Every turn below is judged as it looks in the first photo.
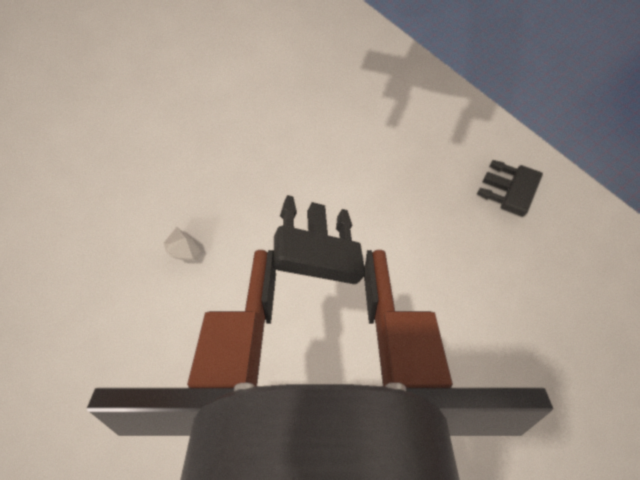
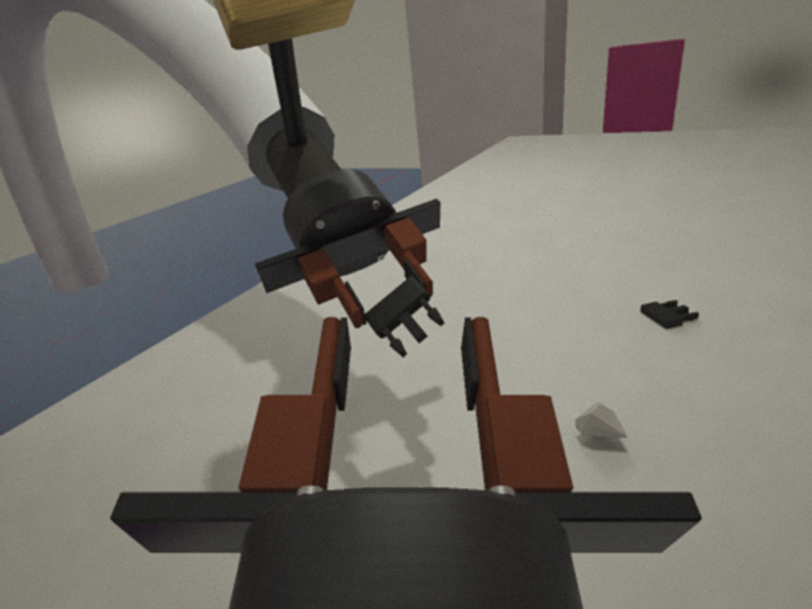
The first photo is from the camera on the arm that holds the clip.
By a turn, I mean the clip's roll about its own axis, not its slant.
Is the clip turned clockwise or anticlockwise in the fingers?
clockwise

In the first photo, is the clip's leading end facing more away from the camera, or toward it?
away

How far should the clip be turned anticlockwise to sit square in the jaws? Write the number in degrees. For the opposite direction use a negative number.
22.1
